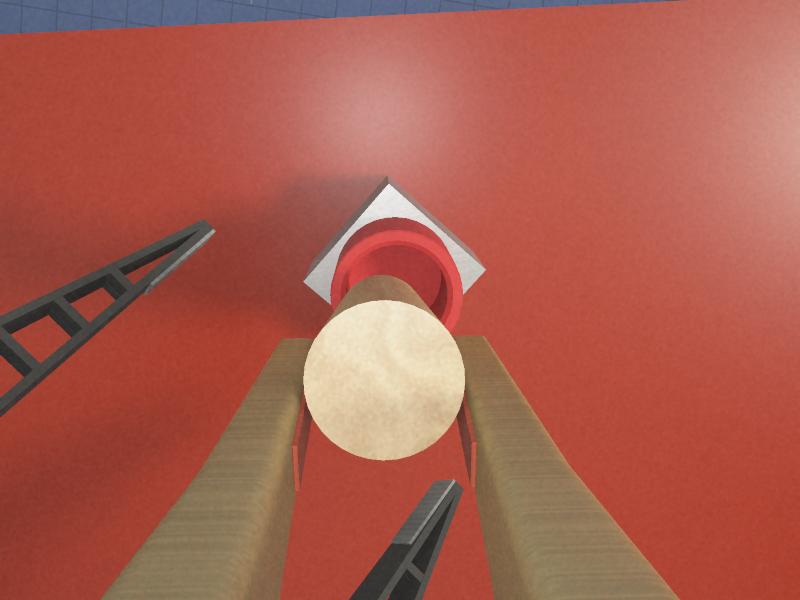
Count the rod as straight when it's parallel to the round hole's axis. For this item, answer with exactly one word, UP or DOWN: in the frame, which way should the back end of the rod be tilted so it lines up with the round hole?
DOWN
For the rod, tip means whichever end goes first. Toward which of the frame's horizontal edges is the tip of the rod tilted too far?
Toward the bottom edge
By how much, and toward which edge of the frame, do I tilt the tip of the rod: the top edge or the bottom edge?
9° toward the top edge
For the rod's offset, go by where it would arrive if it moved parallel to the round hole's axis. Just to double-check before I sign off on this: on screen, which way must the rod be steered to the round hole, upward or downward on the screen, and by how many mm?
Upward, 4.5 mm
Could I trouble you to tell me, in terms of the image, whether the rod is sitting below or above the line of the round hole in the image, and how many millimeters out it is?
Below, 4.5 mm
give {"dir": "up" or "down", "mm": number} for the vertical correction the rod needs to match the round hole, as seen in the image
{"dir": "up", "mm": 4.5}
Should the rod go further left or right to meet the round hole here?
right
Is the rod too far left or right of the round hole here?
left
